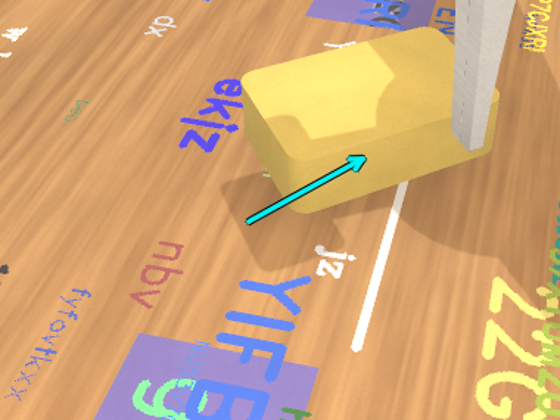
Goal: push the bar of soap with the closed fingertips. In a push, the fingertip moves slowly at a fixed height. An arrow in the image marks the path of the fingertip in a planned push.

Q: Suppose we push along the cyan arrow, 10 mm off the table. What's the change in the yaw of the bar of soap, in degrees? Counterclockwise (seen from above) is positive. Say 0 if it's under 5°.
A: 10
